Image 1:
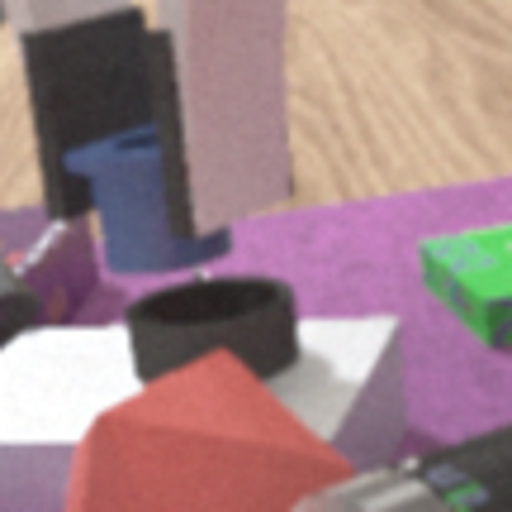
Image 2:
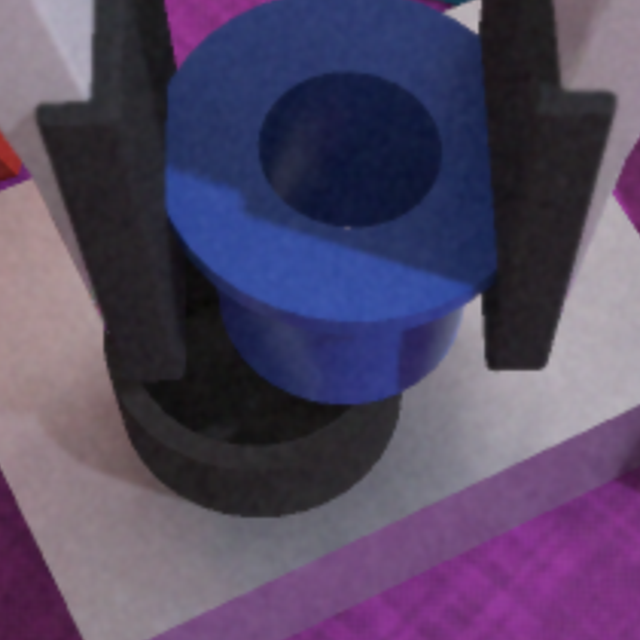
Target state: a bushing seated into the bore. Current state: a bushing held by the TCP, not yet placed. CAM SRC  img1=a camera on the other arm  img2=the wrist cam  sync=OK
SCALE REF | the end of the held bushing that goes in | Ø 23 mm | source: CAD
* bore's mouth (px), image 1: (207, 301)
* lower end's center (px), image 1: (169, 256)
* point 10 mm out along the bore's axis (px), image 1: (200, 246)
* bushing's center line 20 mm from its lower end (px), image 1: (152, 145)
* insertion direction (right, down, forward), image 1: [0.18, 0.93, 0.32]
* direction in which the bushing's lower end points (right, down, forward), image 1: [0.19, 0.94, 0.30]
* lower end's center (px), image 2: (342, 293)
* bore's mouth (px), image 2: (256, 331)
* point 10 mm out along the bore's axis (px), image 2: (250, 273)
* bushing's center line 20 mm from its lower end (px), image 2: (350, 156)
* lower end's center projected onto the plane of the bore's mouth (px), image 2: (341, 334)
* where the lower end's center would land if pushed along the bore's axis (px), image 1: (175, 295)
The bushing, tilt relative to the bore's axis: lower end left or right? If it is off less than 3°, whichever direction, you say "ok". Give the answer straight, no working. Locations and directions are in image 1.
ok
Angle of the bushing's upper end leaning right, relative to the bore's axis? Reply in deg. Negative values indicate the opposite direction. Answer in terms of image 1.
0
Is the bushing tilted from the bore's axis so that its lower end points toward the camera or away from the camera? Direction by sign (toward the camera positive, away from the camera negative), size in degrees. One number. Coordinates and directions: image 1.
1
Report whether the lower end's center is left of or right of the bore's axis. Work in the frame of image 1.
left
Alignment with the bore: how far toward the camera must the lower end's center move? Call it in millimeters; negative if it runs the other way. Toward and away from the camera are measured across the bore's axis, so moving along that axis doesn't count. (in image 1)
6
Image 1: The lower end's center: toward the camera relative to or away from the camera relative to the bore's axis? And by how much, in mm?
away, 6 mm
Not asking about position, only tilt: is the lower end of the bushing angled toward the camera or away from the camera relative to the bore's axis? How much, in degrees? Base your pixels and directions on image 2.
0°
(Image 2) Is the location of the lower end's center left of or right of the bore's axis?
right
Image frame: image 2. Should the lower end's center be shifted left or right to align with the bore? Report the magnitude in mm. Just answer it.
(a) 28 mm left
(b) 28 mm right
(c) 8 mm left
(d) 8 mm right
c
